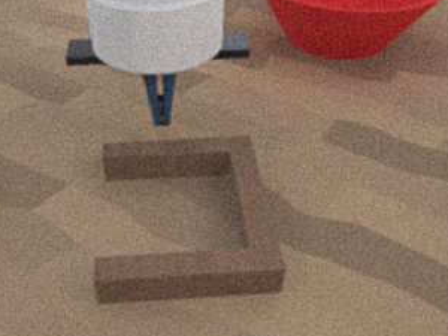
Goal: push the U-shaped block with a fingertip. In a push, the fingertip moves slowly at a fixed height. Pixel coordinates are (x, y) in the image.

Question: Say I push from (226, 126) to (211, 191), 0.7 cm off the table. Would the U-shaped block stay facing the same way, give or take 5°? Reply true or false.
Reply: true
